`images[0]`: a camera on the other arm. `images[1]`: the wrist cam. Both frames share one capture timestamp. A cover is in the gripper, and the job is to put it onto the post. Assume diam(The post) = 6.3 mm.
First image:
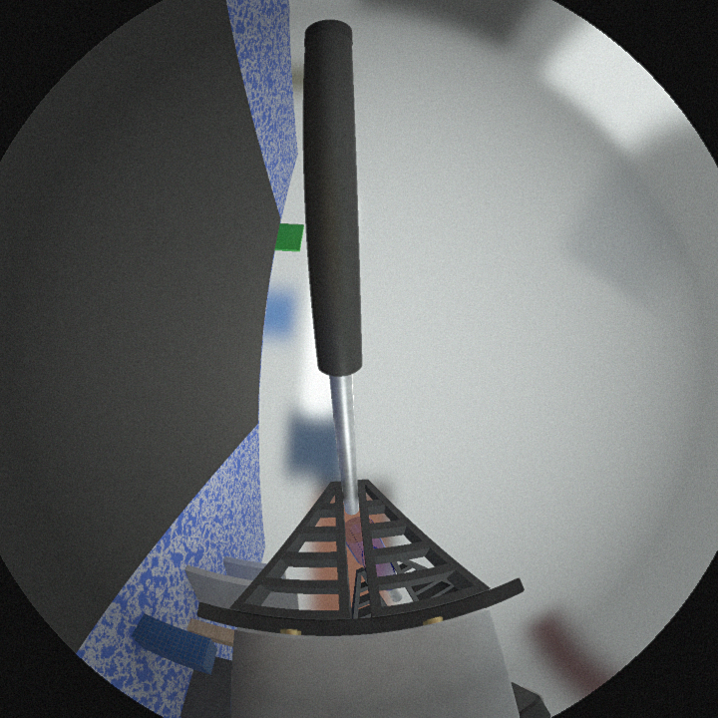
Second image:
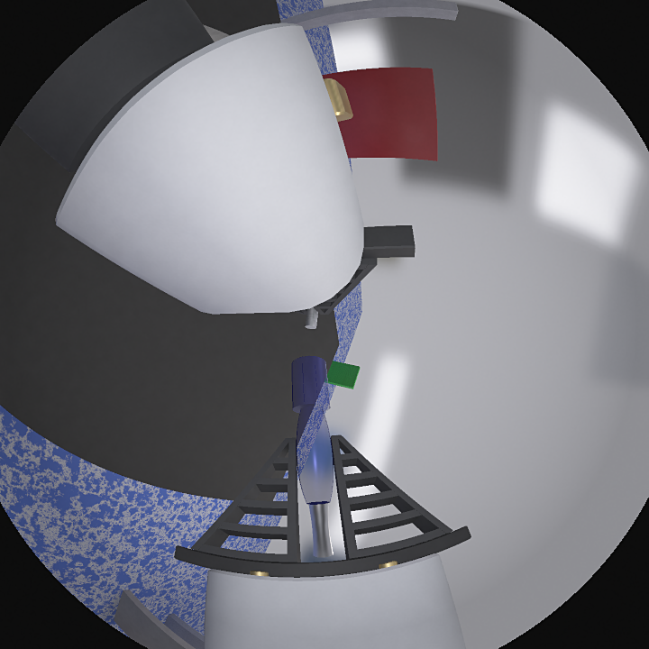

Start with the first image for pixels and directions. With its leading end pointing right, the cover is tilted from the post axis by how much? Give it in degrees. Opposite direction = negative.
-15

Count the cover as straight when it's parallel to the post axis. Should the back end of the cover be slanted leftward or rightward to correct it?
It should be slanted leftward.

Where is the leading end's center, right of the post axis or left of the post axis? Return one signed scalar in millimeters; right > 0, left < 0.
2

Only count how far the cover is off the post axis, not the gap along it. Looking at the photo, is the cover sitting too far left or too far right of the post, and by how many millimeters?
Too far right, 2 mm

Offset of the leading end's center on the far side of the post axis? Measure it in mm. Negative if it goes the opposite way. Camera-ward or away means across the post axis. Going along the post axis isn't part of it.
-1

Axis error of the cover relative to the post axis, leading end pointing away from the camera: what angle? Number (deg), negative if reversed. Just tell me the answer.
16
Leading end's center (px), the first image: [356, 528]
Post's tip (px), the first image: [351, 508]
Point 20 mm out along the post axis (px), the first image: [353, 527]
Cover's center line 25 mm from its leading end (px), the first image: [370, 553]
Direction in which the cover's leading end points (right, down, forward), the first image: [-0.30, -0.93, -0.19]
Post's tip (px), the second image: [310, 327]
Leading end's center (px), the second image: [308, 363]
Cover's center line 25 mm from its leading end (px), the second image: [311, 409]
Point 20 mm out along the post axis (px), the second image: [306, 362]
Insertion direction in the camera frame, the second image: [0.10, -0.95, 0.31]
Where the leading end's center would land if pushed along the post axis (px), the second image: [312, 326]
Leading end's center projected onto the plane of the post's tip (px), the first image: [355, 509]
